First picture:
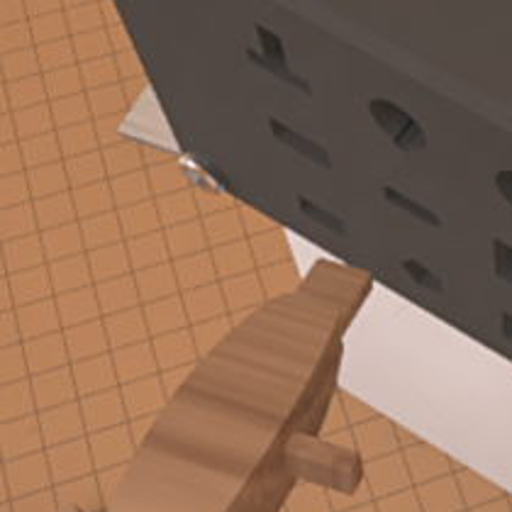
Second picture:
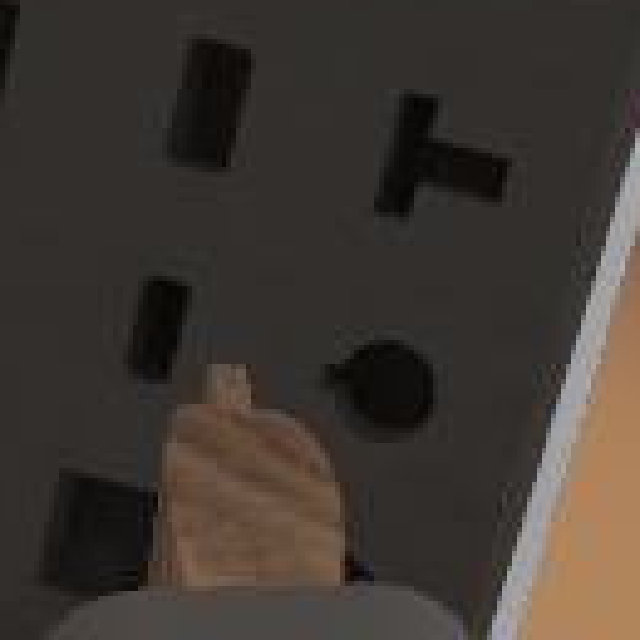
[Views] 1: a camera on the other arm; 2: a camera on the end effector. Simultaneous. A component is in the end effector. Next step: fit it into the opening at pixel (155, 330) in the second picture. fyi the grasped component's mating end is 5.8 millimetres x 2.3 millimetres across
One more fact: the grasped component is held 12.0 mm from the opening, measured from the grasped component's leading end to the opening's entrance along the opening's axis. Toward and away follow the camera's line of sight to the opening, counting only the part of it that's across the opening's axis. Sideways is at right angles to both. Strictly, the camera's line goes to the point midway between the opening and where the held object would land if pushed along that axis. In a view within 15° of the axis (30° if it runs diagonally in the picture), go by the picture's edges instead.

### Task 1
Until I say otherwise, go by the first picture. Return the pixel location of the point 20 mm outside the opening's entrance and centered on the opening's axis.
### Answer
(291, 358)
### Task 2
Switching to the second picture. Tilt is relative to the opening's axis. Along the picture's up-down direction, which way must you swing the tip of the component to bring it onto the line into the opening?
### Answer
Downward
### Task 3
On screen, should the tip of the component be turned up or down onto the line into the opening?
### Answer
down
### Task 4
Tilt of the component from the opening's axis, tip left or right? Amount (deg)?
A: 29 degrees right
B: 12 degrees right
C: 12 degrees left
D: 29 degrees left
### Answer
C
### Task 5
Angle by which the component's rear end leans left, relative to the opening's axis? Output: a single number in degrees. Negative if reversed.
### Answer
-12
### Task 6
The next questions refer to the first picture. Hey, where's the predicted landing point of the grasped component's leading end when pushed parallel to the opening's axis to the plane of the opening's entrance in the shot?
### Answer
(420, 180)
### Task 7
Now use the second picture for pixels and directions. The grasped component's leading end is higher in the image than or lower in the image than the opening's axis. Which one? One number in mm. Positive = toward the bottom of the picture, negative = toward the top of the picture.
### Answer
+3.2
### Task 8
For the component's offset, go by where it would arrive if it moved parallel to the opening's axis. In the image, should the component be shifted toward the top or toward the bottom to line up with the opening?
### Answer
Toward the top
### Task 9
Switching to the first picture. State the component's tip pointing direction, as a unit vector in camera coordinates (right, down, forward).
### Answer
[0.32, -0.69, 0.65]
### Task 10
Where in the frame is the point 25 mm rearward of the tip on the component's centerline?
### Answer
(209, 480)
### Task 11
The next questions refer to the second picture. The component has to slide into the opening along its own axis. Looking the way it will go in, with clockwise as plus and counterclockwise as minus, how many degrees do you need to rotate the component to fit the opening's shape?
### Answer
+5°
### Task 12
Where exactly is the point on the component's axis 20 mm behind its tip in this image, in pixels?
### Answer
(237, 552)
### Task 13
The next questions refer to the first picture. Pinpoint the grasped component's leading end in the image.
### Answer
(345, 272)
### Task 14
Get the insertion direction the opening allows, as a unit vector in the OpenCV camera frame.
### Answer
[0.53, -0.75, 0.40]
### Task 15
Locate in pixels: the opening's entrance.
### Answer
(411, 208)
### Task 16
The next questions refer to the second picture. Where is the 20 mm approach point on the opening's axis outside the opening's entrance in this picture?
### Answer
(87, 366)
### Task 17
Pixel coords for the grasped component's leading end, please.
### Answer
(220, 408)
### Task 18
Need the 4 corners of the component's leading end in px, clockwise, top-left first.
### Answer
(208, 361), (246, 365), (232, 455), (195, 451)
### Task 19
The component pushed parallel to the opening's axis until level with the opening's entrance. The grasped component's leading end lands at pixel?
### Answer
(252, 384)
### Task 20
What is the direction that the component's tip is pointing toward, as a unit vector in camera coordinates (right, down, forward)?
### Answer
[0.01, -0.54, 0.84]
